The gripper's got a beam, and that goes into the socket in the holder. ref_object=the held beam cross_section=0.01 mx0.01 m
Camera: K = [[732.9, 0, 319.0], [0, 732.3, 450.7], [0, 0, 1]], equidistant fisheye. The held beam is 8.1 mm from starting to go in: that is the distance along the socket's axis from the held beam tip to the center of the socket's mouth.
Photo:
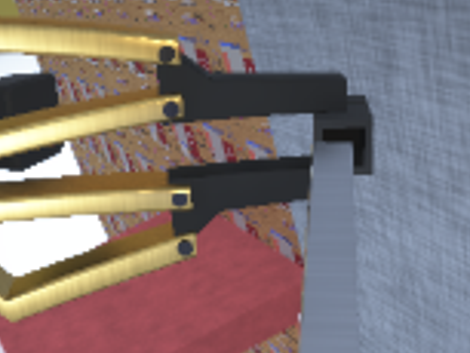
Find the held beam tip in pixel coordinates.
[332, 159]

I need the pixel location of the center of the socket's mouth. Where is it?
[344, 147]

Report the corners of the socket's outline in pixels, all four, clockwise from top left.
[323, 128], [365, 128], [364, 166], [323, 167]

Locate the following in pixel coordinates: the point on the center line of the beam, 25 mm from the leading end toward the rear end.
[331, 205]

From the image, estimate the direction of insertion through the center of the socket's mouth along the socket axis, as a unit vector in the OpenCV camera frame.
[-0.02, -0.64, 0.77]

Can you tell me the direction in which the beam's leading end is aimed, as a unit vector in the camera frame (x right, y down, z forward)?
[0.02, -0.74, 0.67]

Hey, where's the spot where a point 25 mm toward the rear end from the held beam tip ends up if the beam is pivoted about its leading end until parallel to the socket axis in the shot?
[335, 192]

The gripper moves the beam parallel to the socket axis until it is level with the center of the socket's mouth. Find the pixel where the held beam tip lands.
[331, 150]

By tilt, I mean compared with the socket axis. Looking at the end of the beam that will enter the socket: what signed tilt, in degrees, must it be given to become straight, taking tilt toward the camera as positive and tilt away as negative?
-7°

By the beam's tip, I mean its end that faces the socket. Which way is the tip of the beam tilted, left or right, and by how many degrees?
Right, 3 degrees

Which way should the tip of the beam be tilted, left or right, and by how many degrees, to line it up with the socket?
Left, 3 degrees

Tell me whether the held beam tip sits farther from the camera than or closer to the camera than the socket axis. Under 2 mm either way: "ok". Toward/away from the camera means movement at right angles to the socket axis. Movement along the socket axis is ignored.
ok

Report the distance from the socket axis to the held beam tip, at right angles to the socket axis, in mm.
3.5
